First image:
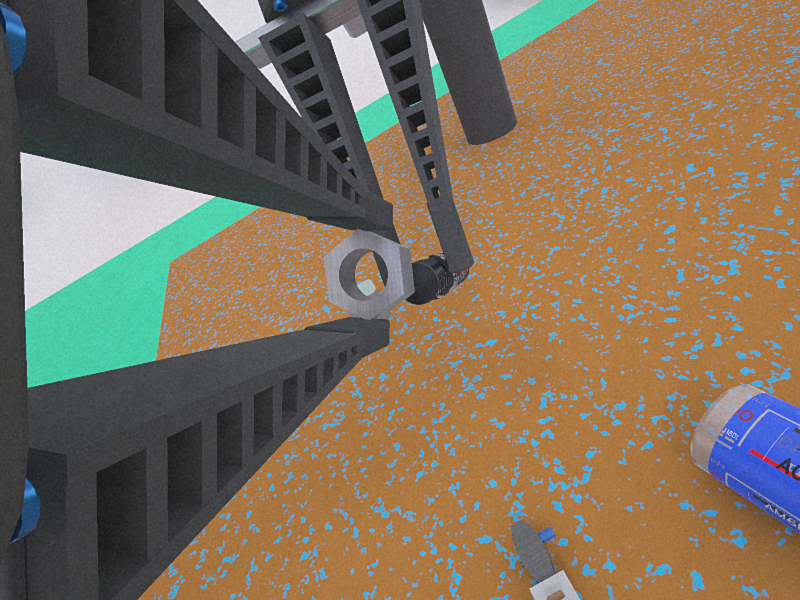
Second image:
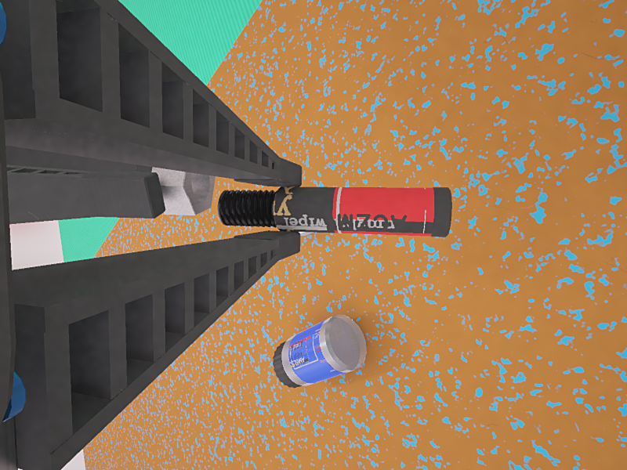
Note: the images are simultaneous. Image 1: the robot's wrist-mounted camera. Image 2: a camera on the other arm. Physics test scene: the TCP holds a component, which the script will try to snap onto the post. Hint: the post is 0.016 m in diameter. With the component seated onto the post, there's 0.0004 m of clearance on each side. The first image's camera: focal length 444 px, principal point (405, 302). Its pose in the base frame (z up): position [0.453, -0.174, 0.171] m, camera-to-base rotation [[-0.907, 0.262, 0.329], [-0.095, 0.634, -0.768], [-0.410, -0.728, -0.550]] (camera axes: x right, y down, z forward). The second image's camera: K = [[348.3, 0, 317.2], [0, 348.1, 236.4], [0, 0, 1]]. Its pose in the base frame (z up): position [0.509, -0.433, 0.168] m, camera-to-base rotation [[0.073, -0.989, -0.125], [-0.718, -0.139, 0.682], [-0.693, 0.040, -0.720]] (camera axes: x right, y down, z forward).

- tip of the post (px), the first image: (417, 283)
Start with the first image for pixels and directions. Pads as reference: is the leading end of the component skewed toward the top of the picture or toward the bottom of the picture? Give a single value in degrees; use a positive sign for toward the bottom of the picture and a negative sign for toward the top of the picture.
0
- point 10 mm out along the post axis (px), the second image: (204, 207)
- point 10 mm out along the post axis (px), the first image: (411, 286)
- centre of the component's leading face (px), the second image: (201, 181)
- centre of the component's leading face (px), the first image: (377, 274)
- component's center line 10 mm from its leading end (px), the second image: (178, 180)
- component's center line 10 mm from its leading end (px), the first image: (367, 274)
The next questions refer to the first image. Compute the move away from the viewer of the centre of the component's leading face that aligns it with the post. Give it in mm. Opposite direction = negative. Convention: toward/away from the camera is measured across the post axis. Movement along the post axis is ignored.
-11
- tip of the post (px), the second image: (225, 207)
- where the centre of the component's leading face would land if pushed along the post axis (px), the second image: (216, 181)
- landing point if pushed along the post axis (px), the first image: (383, 273)
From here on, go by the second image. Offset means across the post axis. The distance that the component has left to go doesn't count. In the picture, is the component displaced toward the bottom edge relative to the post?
No
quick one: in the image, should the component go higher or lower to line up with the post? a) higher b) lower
b
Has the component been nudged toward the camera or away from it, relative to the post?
Toward it
